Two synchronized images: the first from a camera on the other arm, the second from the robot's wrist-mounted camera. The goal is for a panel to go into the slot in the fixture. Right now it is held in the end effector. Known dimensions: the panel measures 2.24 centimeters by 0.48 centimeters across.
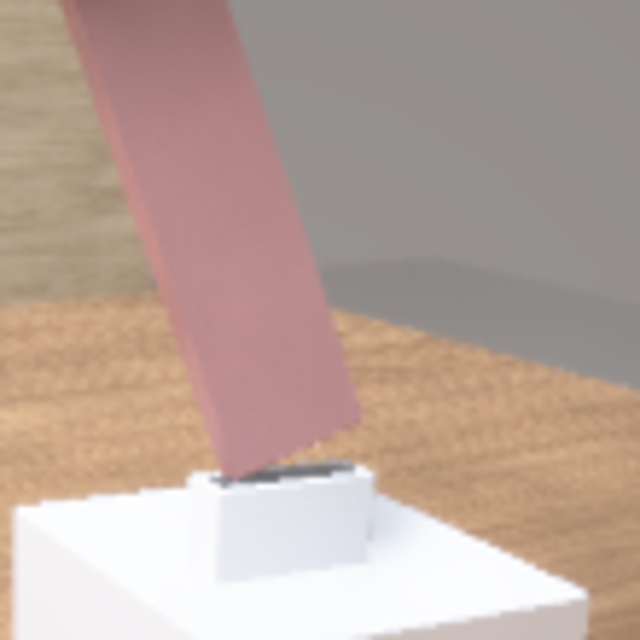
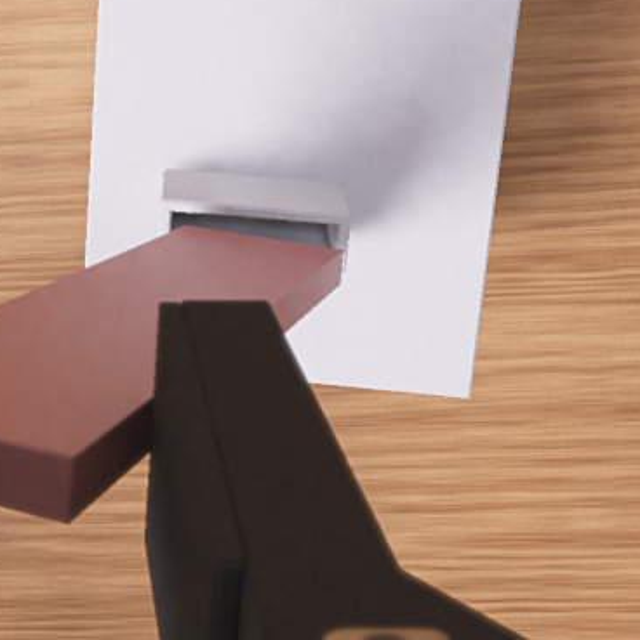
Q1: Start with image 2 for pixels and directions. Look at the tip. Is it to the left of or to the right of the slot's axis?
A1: Right

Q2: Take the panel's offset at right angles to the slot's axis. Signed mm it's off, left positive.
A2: -1 mm

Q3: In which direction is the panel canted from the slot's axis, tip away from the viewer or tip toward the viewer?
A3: Away

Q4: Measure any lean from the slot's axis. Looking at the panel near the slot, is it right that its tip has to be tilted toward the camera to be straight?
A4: Yes

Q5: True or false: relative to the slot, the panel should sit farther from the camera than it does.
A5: False

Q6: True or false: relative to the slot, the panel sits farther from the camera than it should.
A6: True

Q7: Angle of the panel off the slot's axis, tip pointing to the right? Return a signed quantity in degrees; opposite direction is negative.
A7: +15
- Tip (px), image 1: [294, 449]
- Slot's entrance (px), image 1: [283, 474]
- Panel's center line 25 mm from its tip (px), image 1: [240, 285]
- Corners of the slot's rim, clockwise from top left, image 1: [203, 477], [340, 461], [361, 471], [222, 487]
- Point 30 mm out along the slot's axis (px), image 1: [293, 268]
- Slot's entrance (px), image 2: [252, 237]
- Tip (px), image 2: [261, 254]
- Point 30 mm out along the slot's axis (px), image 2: [260, 330]
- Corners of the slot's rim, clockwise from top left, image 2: [171, 211], [338, 225], [335, 263], [168, 248]
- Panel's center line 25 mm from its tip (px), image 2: [211, 284]
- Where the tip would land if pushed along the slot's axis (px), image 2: [260, 243]
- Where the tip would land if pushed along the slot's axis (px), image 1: [293, 474]
